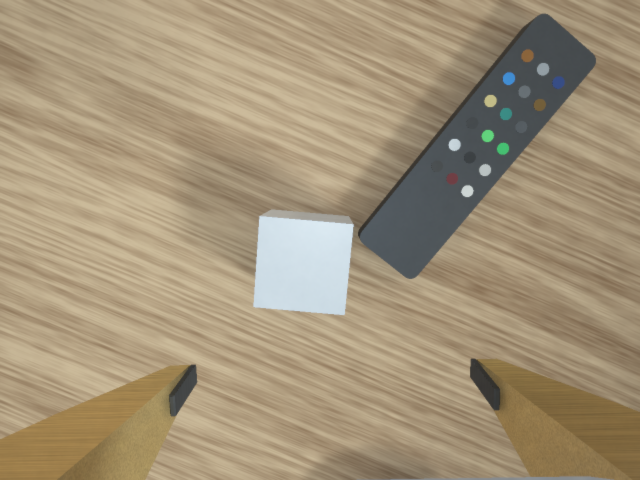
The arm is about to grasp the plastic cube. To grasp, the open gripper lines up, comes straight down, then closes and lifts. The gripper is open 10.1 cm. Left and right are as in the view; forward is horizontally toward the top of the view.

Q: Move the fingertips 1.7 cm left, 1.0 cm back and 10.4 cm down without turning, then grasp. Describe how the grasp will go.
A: It slips out as the fingers close.

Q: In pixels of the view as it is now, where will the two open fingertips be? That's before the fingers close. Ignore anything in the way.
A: (220, 312) and (385, 309)

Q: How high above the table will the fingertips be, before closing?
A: 2.7 cm

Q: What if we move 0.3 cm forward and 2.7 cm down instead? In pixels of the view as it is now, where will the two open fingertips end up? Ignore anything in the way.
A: (216, 339) and (450, 333)

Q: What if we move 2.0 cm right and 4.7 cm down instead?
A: (268, 329) and (480, 325)

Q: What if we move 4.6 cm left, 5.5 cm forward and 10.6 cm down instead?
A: (168, 207) and (337, 202)
